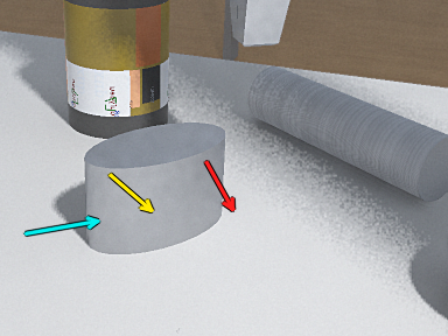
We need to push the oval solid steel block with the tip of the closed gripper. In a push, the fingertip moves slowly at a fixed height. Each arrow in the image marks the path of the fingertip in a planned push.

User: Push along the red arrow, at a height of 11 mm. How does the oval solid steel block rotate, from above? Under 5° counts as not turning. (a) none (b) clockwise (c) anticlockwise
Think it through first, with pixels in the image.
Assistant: The push goes from [206, 162] to [232, 209].
In the image, it goes mostly down.
The center of mass is at [157, 185]. Projected to the push's height, it's at [157, 205].
The push's line passes right of the center of mass.
Pushing down, right of the center of mass, turns it clockwise.
Answer: b
